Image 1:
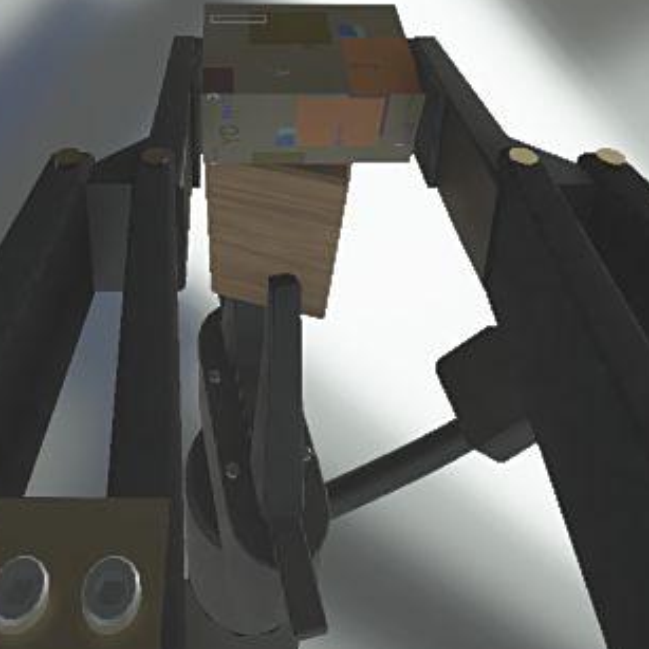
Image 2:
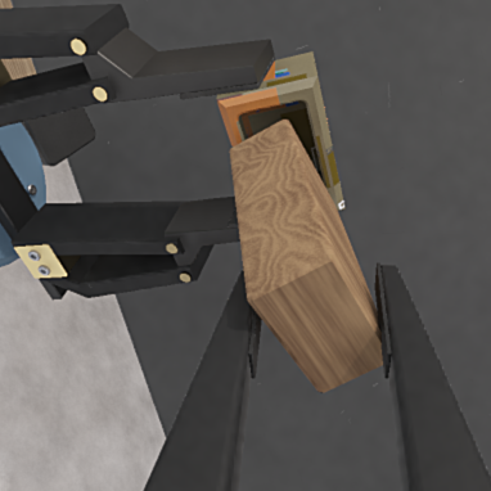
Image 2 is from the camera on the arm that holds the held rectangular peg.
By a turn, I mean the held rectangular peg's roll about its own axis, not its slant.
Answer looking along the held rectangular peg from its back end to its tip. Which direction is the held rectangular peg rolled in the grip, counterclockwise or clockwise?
Counterclockwise
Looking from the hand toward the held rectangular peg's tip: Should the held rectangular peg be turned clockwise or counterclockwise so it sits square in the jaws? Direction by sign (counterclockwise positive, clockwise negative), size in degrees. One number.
-26
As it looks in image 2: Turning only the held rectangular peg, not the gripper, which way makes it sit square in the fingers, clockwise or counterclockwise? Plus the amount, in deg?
Clockwise, 26 degrees
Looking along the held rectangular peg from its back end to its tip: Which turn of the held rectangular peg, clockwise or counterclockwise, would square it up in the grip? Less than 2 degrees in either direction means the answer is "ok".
Clockwise
